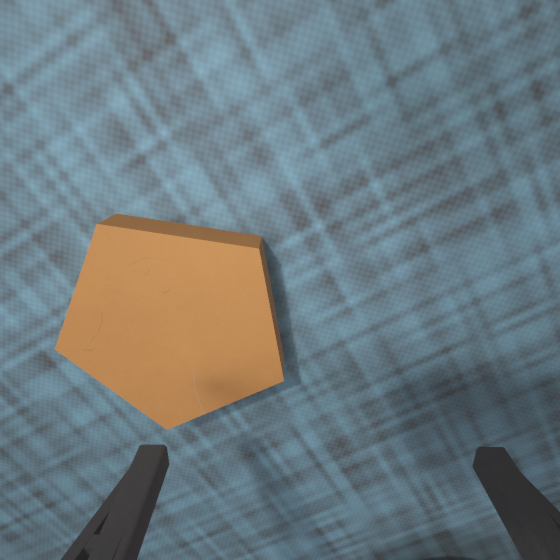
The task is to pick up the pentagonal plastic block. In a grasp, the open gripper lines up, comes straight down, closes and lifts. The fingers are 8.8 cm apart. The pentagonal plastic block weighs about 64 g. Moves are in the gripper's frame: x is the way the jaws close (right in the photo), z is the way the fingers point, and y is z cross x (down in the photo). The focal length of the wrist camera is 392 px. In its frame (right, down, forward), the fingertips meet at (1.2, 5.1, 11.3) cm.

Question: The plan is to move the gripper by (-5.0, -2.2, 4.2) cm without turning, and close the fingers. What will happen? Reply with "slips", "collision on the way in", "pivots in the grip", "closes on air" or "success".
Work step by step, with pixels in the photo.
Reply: Open fingertips: (58, 320) and (296, 321)
Their height above the table: 0.8 cm
Way in: clear.
The fingers overlap it by 0.7 cm from their tips.
Width at the pads: 7.6 cm
Once gripped, the pads press on it about 20° from head-on.
Weight: about 64 g
Center of mass: (178, 322), 0.1 cm horizontally from the middle of where it's gripped
The pads can hold that.
Answer: success

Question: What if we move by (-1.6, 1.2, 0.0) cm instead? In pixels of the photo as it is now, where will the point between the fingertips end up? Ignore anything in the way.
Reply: (264, 486)

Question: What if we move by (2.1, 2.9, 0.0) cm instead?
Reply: (384, 526)

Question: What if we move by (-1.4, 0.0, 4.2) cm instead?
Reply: (274, 370)

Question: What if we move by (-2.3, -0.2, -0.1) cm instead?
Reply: (239, 452)
